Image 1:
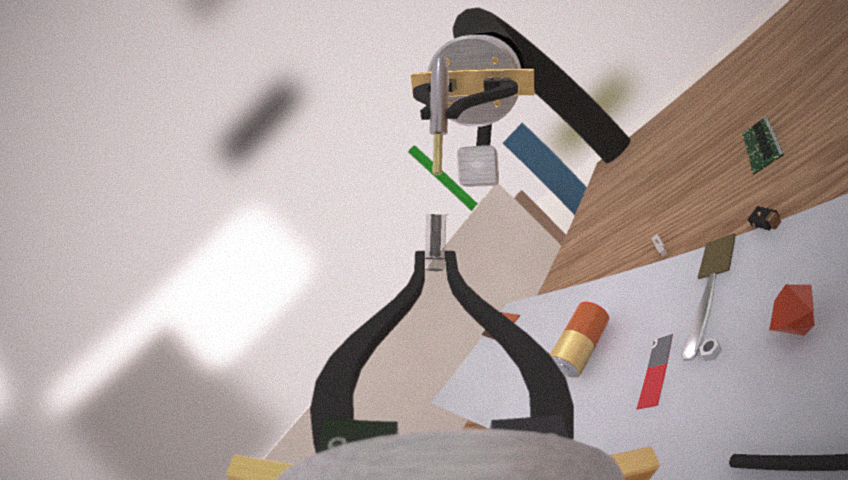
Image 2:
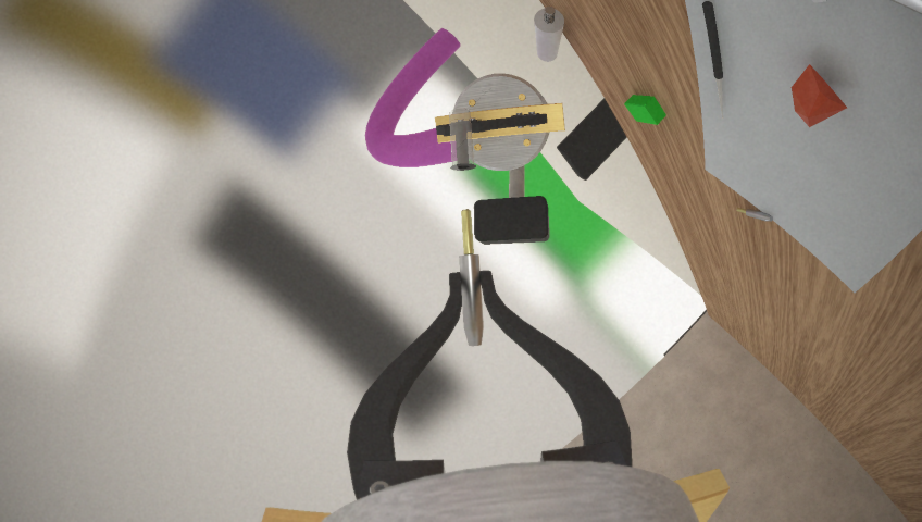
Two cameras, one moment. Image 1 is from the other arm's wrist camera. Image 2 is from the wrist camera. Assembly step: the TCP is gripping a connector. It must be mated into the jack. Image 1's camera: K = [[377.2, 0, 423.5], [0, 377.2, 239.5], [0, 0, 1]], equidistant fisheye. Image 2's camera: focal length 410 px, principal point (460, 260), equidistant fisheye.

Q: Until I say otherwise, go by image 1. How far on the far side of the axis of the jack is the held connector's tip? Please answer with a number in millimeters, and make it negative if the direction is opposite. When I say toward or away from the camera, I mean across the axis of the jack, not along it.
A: 0
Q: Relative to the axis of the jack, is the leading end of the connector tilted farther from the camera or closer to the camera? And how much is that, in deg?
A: 0°
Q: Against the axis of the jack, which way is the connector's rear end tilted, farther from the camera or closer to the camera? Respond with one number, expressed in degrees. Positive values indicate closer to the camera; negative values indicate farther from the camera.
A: 0
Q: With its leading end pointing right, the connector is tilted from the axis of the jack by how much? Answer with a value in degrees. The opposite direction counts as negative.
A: 0
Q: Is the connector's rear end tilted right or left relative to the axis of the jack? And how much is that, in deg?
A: 0°
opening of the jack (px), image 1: (436, 214)
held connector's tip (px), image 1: (437, 174)
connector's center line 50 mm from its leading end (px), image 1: (440, 65)
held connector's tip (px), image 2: (465, 209)
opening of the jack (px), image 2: (463, 167)
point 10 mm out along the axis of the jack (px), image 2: (465, 191)
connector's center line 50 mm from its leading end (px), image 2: (474, 337)
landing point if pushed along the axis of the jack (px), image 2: (463, 167)
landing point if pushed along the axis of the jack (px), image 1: (435, 214)
